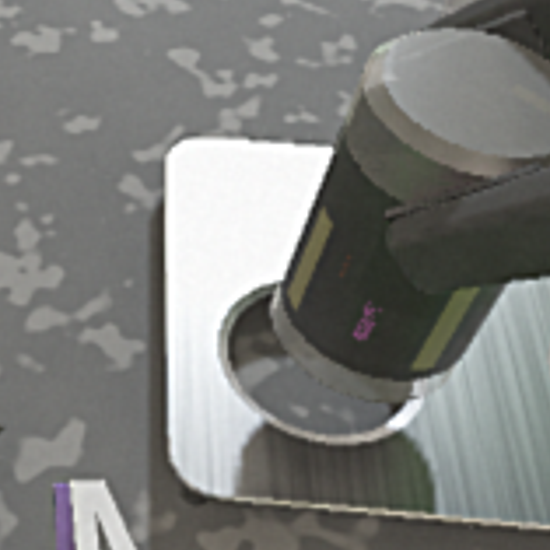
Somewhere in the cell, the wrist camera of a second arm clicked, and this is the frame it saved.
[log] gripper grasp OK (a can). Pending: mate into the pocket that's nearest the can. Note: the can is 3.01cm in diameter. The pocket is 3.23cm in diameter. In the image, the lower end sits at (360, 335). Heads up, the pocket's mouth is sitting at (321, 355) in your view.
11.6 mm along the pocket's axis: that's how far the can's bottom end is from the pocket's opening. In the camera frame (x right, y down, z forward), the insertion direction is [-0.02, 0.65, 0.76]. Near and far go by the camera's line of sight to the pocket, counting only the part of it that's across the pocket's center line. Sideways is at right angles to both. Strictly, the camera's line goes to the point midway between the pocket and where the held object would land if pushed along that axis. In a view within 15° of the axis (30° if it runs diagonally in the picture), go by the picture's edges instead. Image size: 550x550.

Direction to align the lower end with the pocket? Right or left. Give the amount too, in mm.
left, 4.6 mm
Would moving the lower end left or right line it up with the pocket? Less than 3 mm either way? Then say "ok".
left
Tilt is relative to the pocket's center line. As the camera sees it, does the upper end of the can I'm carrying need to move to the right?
No
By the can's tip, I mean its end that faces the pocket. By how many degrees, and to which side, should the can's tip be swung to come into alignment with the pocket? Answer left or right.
2 degrees, right
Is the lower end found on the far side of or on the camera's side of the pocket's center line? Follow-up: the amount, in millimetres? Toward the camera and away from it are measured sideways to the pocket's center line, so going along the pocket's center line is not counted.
camera's side, 2.9 mm
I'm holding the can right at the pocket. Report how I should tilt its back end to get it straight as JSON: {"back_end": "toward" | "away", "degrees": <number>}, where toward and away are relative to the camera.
{"back_end": "toward", "degrees": 2}
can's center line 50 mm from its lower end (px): (480, 95)
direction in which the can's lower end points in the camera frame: [-0.07, 0.65, 0.75]
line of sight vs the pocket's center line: 41 degrees
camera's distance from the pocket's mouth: 21.2 cm
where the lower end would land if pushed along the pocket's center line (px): (342, 377)
